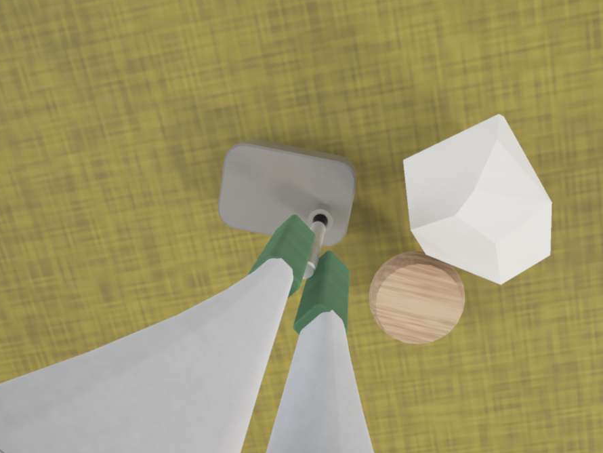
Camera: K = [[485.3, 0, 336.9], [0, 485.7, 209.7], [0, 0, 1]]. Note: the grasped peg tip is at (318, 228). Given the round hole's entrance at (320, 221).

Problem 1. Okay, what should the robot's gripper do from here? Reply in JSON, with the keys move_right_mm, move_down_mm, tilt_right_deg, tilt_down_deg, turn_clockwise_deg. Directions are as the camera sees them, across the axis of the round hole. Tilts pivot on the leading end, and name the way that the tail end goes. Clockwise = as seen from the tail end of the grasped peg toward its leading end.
{"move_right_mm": 0.0, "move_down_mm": -0.1, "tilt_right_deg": 0, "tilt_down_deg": 0, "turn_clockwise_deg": 0}

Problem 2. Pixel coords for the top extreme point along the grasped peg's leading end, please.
(318, 222)

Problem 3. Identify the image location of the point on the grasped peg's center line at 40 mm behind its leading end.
(308, 263)

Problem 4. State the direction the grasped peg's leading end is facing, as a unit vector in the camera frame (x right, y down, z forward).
[0.04, -0.23, 0.97]

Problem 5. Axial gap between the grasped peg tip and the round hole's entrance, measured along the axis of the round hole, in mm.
Hard to tell when looking along the axis: roughly 5 to 25 mm. A side view would settle it.

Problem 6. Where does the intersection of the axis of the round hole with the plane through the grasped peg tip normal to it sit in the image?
(318, 227)

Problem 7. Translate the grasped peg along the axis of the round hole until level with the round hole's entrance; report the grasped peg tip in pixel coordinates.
(320, 221)
